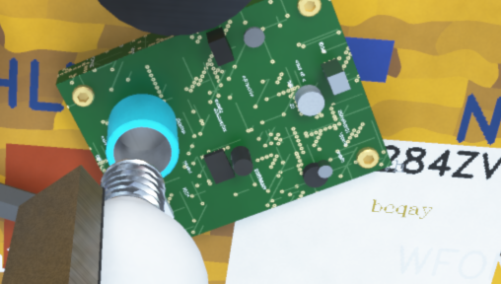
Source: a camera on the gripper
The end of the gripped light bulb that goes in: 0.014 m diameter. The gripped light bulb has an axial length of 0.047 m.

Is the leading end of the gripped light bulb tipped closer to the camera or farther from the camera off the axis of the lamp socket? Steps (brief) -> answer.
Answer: If it were straight, the gripped light bulb would be seen about 32° from end-on
It's seen about 35° from end-on
Its tail end leans 35 - 32 = 3° farther from the camera, so its leading end points closer to the camera
Answer: closer

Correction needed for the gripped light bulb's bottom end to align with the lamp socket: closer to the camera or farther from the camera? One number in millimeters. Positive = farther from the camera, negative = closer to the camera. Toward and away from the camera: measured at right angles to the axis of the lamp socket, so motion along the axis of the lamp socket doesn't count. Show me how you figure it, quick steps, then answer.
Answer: Leading end at (133, 184), lamp socket at (142, 152)
Gap along the axis ≈ 31.2 mm
Pushed straight in, it lands at (134, 116)
Its miss has a component of 36.6 px closer to the camera
Scale that way ≈ 3.55 px/mm
Offset = 36.6 / 3.55 = 10.3 mm
Answer: 10.3

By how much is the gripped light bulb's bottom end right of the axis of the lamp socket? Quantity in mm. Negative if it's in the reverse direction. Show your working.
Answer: Leading end at (133, 184), lamp socket at (142, 152)
Gap along the axis ≈ 31.2 mm
Pushed straight in, it lands at (134, 116)
Its miss has a component of 8.6 px left
Scale that way ≈ 4.03 px/mm
Offset = 8.6 / 4.03 = 2.1 mm
Answer: -2.1

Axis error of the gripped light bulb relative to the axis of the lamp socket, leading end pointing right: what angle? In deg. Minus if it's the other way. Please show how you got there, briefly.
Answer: Leading end at (133, 184)
20 mm back along its center line: (125, 246)
If it were straight, that would be at (132, 242)
The difference has a component of 6.7 px left
At about 5.35 px/mm, that's 6.7 / 5.35 = 1.3 mm
Its tail end leans asin(1.3 / 20) = 4° that way, so its leading end points right
Answer: 4

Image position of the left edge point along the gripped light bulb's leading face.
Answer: (101, 183)

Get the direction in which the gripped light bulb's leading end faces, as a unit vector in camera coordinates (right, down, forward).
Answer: [0.08, -0.42, 0.91]
